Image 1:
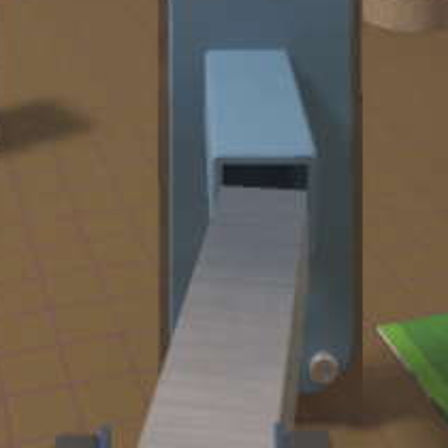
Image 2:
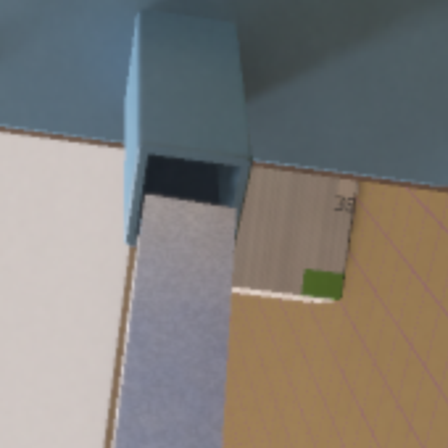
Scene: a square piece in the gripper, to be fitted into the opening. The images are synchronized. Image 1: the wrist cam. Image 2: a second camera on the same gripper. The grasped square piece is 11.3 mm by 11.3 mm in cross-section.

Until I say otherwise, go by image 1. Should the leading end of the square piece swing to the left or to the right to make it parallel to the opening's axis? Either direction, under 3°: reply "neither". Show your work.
Leading end at (264, 231)
30 mm back along its center line: (238, 363)
If it were straight, that would be at (287, 383)
The difference has a component of 45.5 px to the left
At about 9.7 px/mm, that's 45.5 / 9.7 = 4.7 mm
Its tail end leans asin(4.7 / 30) = 9° that way, so its leading end points to the right
=> left
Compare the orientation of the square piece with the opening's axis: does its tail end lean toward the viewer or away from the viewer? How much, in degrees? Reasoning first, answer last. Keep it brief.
Leading end at (264, 231)
30 mm back along its center line: (238, 363)
If it were straight, that would be at (287, 383)
The difference has a component of 24.4 px toward the viewer
At about 9.71 px/mm, that's 24.4 / 9.71 = 2.5 mm
Its tail end leans asin(2.5 / 30) = 5° that way, so its leading end points away from the viewer
=> 5° toward
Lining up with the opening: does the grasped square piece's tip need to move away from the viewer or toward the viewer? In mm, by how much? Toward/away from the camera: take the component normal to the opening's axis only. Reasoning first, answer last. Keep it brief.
Image 1: leading end at (264, 231), opening at (265, 207)
Image 2: leading end at (184, 236), opening at (186, 203)
Let g be the gap along the axis, d the offset away from image 1's camera, and s the offset to the right in image 1
s ≈ -0.6 mm
In image 1 it looks 2.8 mm out along the axis: 0.45 g + 0.89 d = 2.8
In image 2 it looks -0.6 mm across the axis (right is positive): 1.0 d + 0.06 s = -0.6
Solving: g = 7.3 mm, d = -0.6 mm
=> 0.6 mm away
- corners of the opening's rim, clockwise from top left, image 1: (221, 164), (308, 163), (308, 250), (222, 251)
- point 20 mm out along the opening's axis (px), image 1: (278, 290)
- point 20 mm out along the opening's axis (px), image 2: (191, 288)
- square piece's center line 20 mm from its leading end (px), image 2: (173, 348)
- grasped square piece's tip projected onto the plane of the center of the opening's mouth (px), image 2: (182, 207)
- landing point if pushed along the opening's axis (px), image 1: (260, 204)
